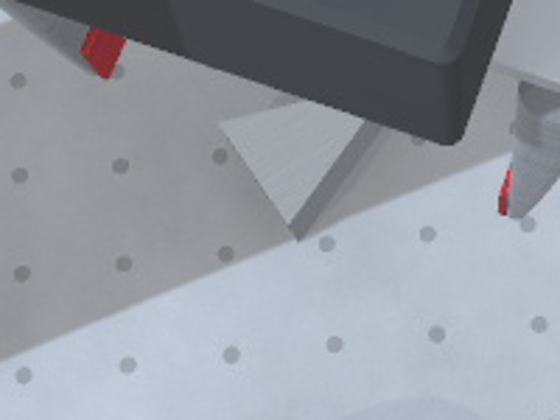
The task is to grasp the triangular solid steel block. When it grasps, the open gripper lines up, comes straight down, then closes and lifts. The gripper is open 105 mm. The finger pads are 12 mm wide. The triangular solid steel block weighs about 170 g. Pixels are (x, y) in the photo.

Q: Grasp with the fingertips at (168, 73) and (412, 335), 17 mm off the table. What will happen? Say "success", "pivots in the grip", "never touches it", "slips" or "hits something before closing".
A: success
